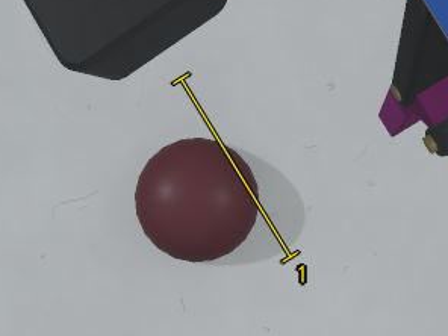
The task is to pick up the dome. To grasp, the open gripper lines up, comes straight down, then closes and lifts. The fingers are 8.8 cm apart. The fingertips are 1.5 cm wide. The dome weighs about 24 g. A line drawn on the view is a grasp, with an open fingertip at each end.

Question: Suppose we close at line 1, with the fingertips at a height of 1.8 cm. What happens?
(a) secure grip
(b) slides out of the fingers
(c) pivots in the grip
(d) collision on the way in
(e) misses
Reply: b
